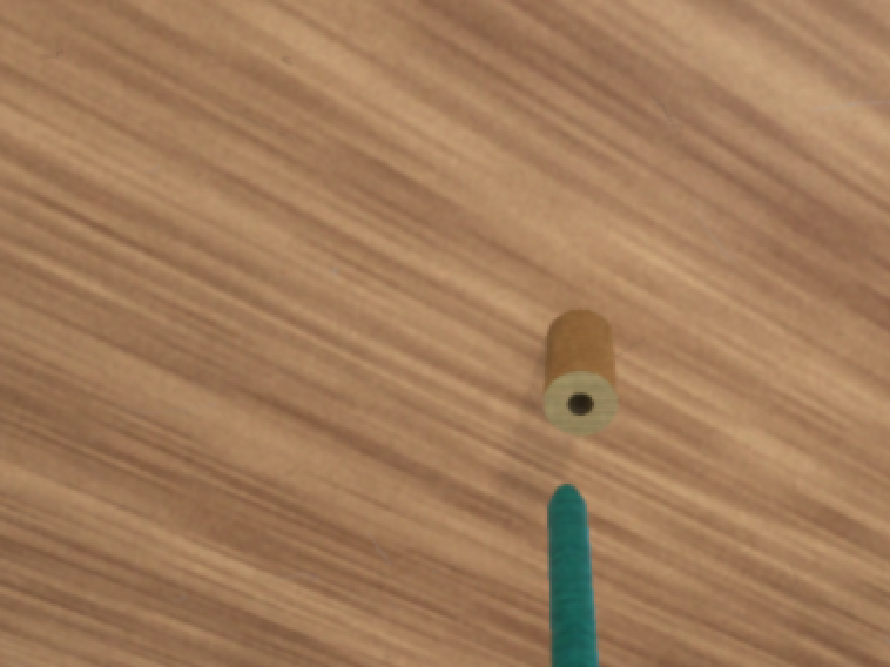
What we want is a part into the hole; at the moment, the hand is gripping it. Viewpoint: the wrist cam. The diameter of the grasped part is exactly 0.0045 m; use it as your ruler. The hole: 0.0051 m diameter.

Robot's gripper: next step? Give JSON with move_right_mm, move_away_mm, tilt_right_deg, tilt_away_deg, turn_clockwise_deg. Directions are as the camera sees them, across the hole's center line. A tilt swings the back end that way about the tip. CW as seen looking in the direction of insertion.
{"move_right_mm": 2.0, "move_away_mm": 31.2, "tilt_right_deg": -2, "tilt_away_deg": 0, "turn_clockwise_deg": 0}
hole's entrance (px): (580, 404)
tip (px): (566, 494)
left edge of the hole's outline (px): (567, 404)
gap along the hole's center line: 71.7 mm
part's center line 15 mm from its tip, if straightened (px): (565, 580)
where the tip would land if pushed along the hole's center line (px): (569, 247)
